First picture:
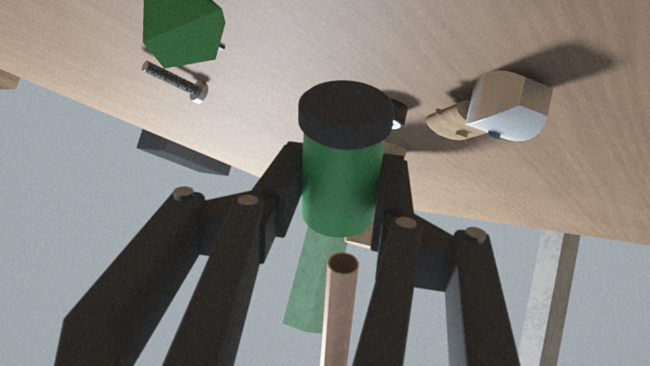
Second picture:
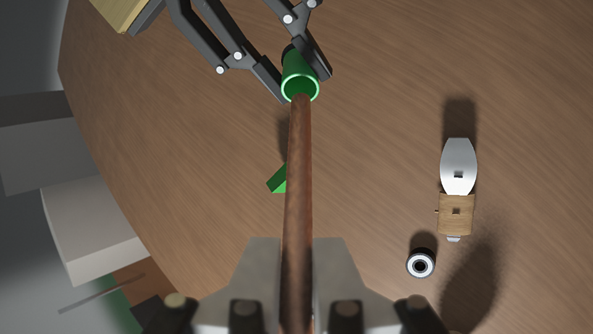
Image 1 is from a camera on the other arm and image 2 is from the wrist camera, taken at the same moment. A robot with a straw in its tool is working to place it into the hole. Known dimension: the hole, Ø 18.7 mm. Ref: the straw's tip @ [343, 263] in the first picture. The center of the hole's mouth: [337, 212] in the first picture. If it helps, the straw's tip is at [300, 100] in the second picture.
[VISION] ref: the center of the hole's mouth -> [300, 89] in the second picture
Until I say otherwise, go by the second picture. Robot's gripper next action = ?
Move the straw 5.2 mm further from the camera. Then push it straight in.
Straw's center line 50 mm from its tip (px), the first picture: [334, 359]
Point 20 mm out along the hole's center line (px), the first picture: [334, 258]
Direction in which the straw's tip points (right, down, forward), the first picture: [0.05, -0.80, -0.60]
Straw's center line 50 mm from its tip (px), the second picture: [298, 180]
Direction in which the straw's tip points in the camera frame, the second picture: [0.02, -0.76, 0.65]
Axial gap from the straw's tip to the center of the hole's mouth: 16.9 mm
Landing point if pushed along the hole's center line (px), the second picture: [300, 81]
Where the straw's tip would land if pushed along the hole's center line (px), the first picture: [347, 223]
